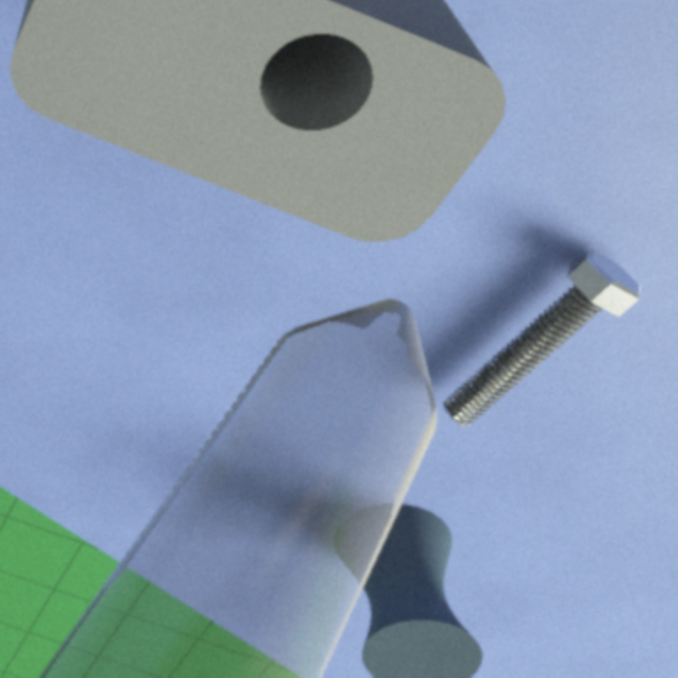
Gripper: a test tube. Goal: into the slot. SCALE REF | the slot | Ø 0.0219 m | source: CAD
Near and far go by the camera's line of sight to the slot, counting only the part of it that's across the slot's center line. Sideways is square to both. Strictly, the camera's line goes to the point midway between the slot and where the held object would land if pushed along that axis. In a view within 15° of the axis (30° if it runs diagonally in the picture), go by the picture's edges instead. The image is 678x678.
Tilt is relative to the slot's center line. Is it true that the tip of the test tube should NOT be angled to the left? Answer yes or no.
no
